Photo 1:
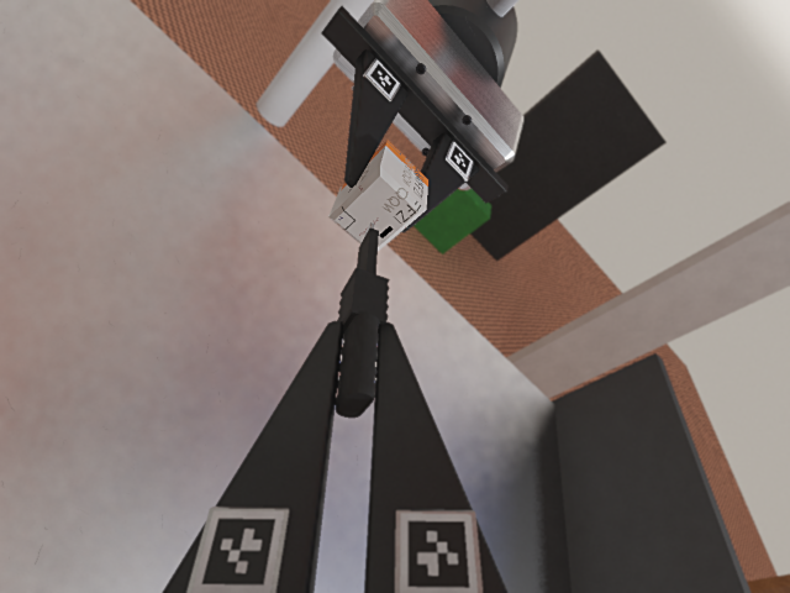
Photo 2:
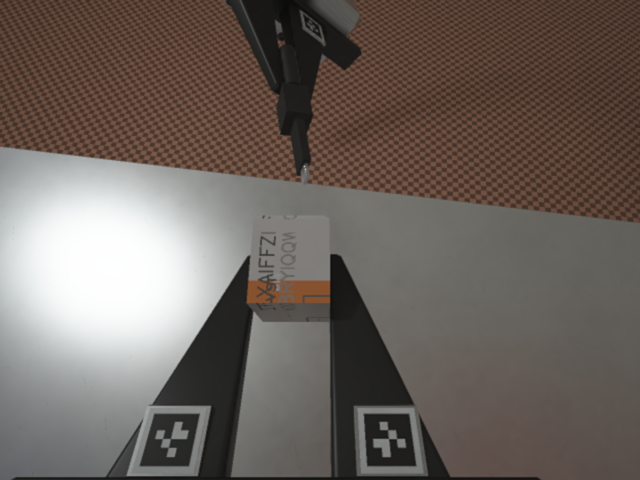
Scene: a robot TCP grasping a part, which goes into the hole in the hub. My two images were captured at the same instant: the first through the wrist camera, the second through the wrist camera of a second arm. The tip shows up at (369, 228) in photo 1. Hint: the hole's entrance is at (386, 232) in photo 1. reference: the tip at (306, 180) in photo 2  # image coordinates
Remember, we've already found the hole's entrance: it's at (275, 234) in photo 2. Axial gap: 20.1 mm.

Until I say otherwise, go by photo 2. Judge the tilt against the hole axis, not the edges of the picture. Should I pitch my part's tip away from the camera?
Yes.
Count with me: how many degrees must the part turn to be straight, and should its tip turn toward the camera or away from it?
6 degrees, away from the camera.
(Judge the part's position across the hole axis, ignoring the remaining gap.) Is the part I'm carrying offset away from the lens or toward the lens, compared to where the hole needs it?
It's offset toward the lens.
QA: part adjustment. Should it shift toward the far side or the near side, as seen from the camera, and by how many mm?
Far side, 7.9 mm
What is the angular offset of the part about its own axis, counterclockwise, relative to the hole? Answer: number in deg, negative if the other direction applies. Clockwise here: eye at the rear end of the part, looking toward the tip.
18
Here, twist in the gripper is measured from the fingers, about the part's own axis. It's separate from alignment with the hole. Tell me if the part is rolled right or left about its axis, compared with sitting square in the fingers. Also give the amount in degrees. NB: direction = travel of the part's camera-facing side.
25° left
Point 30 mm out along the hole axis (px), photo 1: (378, 273)
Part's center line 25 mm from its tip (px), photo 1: (365, 277)
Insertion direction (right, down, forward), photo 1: [0.07, -0.62, 0.78]
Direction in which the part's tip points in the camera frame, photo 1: [0.01, -0.75, 0.67]
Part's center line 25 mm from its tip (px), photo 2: (297, 132)
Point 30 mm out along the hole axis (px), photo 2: (278, 168)
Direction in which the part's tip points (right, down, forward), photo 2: [0.16, 0.88, -0.45]
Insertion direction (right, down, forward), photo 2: [0.00, 0.92, -0.38]
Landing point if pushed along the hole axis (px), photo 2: (305, 227)
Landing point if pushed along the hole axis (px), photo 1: (375, 203)
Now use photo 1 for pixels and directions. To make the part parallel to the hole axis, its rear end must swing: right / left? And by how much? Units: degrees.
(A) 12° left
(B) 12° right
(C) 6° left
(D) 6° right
C
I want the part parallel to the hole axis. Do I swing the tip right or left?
Right
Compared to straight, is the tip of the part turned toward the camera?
Yes
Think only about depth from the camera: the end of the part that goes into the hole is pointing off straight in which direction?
Toward the camera
